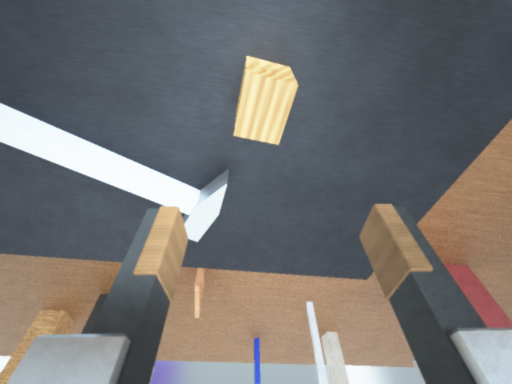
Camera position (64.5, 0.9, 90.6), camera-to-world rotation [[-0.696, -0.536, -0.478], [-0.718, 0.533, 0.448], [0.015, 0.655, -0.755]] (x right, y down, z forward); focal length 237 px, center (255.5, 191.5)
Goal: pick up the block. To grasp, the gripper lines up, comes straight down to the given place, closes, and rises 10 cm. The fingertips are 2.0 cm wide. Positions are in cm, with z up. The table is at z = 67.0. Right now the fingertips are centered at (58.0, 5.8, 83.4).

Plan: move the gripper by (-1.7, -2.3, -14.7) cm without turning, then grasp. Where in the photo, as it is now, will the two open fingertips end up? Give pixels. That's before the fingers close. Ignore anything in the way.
(249, 97) and (338, 97)

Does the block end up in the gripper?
No

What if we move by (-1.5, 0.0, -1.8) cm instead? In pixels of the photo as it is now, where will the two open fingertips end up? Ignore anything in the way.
(215, 211) and (366, 209)

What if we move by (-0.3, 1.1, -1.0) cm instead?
(181, 222) and (342, 220)
